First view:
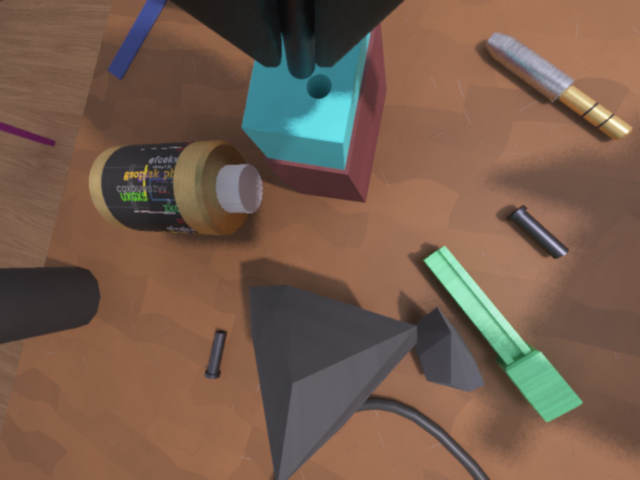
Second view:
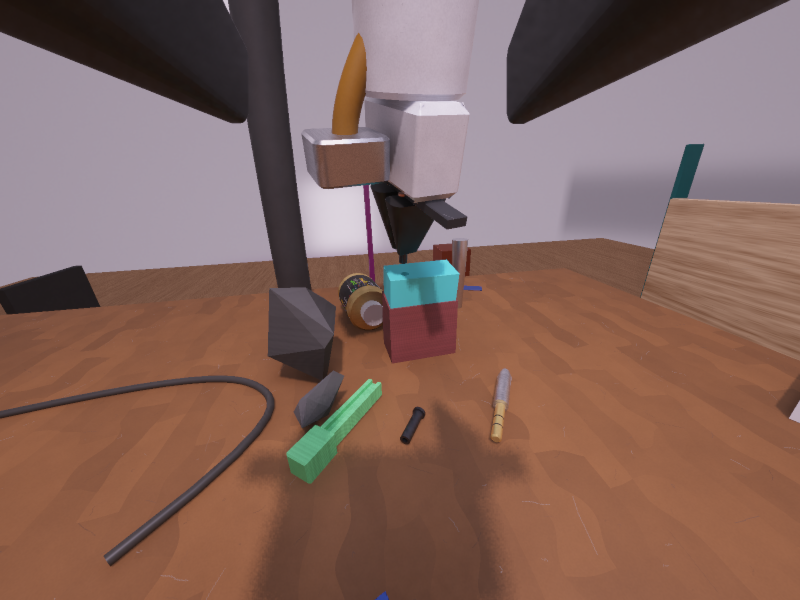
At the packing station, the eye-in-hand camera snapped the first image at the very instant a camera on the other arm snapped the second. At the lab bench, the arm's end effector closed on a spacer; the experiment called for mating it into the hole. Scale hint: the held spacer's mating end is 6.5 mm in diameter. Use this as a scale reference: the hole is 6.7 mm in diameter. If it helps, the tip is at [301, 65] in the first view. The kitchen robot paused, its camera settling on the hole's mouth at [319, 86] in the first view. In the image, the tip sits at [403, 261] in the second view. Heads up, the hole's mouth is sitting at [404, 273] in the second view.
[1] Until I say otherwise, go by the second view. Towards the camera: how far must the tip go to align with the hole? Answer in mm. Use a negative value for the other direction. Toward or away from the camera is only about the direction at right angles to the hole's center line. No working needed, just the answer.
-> 2.7
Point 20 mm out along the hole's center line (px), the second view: [405, 250]
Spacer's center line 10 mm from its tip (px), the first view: [298, 34]
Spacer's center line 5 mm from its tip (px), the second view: [403, 256]
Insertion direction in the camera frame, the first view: [0.10, 0.03, 0.99]
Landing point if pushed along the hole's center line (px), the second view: [402, 272]
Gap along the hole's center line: 9.4 mm

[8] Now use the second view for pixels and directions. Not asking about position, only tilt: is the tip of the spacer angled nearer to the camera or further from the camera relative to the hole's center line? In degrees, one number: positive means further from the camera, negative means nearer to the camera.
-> 7

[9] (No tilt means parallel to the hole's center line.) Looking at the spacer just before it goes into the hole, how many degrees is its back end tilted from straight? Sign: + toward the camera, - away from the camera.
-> +7°
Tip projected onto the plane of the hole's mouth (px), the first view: [307, 87]
